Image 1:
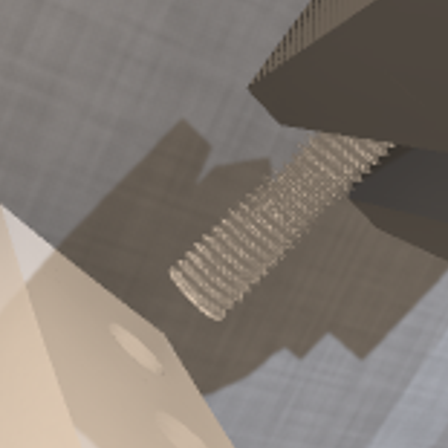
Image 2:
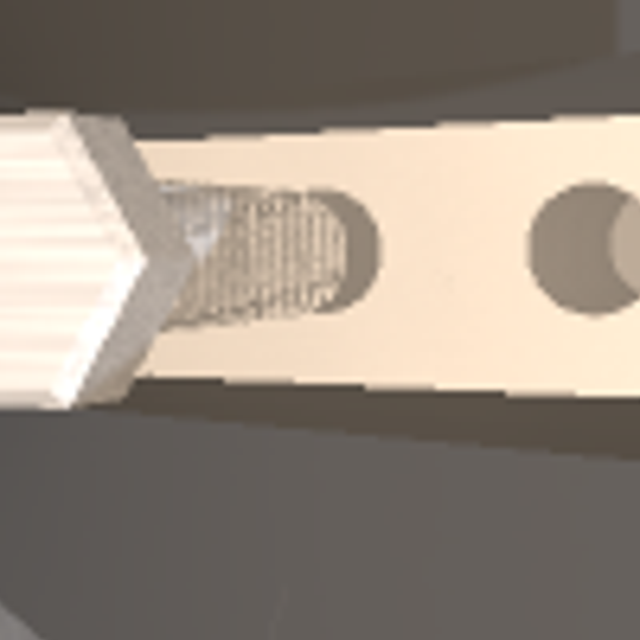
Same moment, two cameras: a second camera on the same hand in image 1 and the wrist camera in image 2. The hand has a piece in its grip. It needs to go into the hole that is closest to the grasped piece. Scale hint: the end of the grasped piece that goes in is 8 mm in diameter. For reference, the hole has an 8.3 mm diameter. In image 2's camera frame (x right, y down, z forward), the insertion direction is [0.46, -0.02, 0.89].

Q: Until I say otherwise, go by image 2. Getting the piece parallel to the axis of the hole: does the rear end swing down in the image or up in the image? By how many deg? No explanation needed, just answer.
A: 0°

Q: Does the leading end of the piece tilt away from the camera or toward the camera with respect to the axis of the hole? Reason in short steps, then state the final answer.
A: If it were straight, the piece would be seen about 21° from end-on
It's seen about 18° from end-on
Its rear end leans 21 - 18 = 3° toward the camera, so its leading end points away from the camera
So: away
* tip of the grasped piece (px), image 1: (193, 296)
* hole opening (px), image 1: (136, 349)
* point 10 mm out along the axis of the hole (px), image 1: (199, 283)
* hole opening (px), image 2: (321, 251)
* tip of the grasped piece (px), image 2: (288, 252)
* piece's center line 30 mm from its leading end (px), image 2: (97, 257)
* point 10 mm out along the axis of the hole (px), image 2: (265, 253)
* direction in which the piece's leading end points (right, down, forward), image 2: [0.41, -0.01, 0.91]
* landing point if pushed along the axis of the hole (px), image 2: (335, 250)
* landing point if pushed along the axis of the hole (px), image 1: (139, 353)

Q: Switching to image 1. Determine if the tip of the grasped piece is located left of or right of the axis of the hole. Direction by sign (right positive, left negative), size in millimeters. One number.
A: 0.5
